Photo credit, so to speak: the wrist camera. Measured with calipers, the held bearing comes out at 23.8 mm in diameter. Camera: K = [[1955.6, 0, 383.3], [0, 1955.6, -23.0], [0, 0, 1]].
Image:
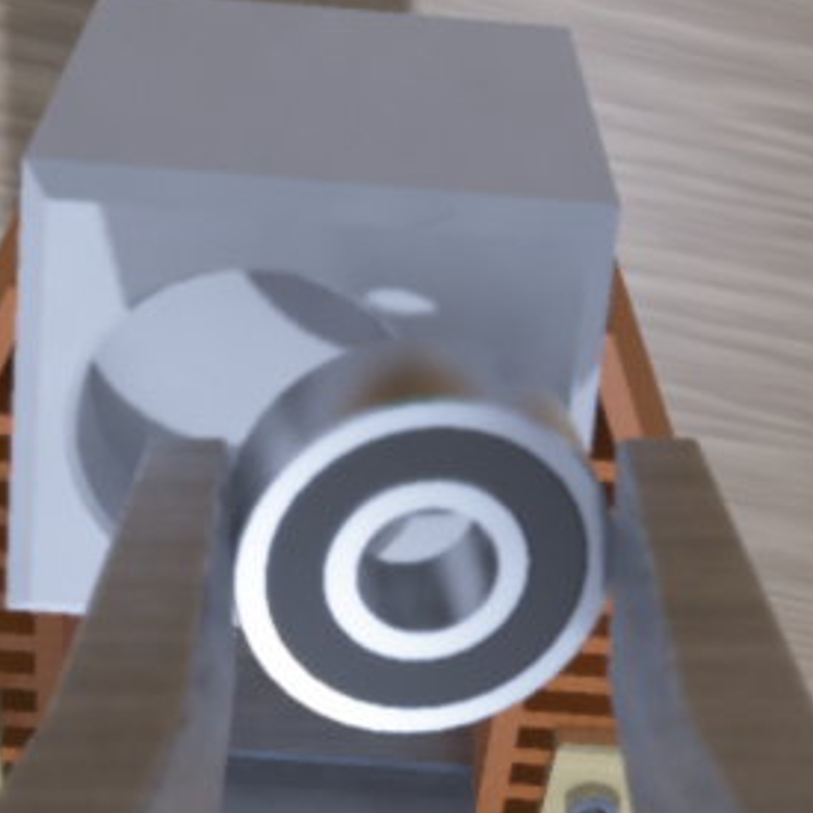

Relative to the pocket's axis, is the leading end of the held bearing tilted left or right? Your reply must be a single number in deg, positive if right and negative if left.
-8
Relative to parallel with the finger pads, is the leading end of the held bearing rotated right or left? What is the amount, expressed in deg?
left, 8°
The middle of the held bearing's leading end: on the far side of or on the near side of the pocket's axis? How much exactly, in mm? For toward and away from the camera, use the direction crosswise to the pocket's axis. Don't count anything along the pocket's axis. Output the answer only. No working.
far side, 0.2 mm
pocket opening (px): (250,436)
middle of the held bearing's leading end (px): (409,501)
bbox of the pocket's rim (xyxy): [74, 275, 427, 590]
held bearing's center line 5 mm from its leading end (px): (420,546)
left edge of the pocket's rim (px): (73,428)
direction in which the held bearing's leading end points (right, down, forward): [-0.13, -0.30, 0.94]
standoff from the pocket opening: 6.9 mm
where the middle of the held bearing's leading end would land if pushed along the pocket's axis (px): (407,447)
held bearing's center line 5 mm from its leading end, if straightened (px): (410,545)
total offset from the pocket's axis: 10.8 mm
